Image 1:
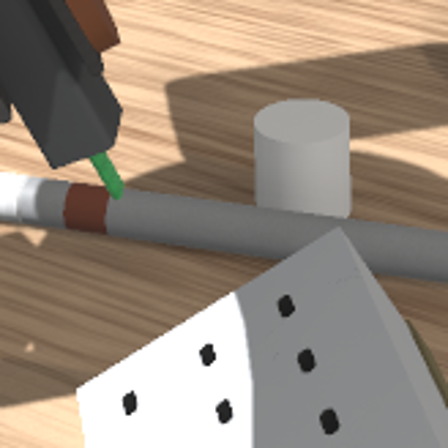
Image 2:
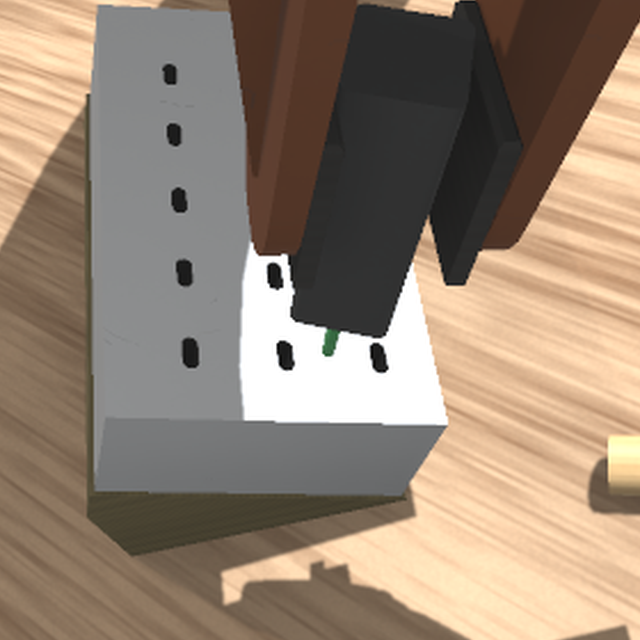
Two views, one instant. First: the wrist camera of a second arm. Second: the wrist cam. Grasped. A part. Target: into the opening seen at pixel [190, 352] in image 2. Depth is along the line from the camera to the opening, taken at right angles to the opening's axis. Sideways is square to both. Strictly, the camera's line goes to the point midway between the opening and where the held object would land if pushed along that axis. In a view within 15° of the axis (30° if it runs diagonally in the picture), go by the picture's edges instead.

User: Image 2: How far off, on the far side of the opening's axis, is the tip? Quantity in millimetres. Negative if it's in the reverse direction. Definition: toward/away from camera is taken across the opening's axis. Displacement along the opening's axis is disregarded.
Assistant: -9

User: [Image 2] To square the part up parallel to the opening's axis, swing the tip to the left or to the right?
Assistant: left

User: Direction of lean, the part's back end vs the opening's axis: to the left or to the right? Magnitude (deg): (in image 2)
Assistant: left, 5°

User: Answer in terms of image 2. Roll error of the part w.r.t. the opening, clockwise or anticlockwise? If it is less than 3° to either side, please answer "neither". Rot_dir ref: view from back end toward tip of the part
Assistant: clockwise

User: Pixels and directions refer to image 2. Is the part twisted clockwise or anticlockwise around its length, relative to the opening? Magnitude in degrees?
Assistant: clockwise, 16°

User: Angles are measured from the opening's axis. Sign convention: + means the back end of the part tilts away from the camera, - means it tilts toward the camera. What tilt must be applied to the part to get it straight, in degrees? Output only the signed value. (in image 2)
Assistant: +2

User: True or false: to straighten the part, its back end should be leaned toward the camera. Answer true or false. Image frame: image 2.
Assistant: false

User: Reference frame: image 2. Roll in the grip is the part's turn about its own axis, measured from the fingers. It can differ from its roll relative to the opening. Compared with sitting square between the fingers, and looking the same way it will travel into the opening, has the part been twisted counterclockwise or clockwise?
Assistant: clockwise

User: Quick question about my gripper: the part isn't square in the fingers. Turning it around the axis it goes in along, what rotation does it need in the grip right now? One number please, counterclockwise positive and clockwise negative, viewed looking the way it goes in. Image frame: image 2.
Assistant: 16°

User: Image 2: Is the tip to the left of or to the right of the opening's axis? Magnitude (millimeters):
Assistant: right, 17 mm

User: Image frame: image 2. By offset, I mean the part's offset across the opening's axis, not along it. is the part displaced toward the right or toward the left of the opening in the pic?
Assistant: toward the right
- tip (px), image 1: (119, 191)
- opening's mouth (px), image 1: (285, 306)
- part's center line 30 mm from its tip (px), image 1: (29, 40)
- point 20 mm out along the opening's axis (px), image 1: (220, 215)
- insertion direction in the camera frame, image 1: [0.50, 0.76, 0.42]
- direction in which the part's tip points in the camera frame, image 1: [0.42, 0.81, 0.41]
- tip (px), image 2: (329, 342)
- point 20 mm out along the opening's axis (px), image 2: (211, 269)
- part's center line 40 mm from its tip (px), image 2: (395, 102)
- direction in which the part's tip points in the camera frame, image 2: [0.00, 0.56, 0.83]
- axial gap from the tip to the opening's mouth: 25 mm
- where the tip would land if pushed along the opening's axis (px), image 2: (287, 441)
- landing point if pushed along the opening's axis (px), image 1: (199, 299)
